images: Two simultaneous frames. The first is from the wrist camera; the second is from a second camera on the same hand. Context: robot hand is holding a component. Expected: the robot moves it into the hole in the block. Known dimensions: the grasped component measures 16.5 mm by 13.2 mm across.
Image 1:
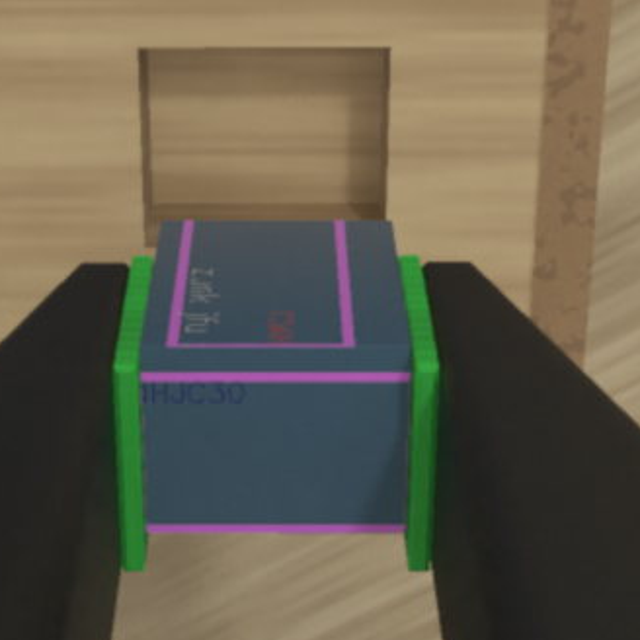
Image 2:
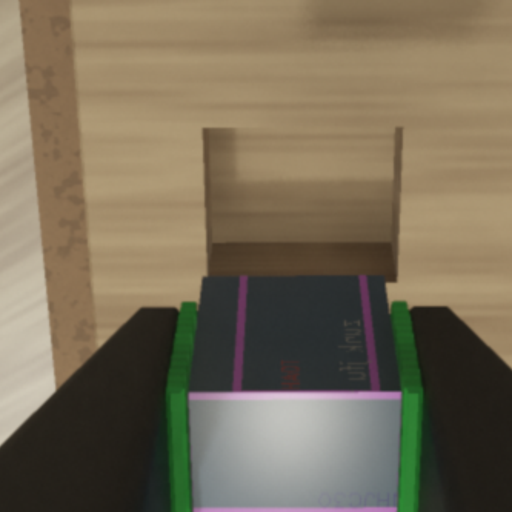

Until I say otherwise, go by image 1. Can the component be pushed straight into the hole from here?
Yes. It's lined up and straight, so push it straight in.
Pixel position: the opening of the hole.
(264, 150)
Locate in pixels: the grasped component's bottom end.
(276, 304)
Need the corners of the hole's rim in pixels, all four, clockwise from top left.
(137, 47), (390, 46), (385, 247), (144, 248)
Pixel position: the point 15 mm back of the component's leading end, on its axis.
(275, 394)
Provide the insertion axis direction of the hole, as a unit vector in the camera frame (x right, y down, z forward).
[0.01, -0.42, 0.91]
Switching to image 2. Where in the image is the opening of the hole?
(302, 207)
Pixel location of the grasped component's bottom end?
(293, 340)
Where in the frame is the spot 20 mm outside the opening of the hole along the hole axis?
(304, 280)
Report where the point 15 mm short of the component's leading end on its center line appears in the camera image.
(294, 421)
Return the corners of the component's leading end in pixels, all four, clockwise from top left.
(202, 275), (384, 274), (380, 401), (206, 402)
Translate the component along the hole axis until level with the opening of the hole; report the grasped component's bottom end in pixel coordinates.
(292, 203)
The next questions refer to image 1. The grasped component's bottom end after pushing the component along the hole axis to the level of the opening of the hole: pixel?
(277, 155)
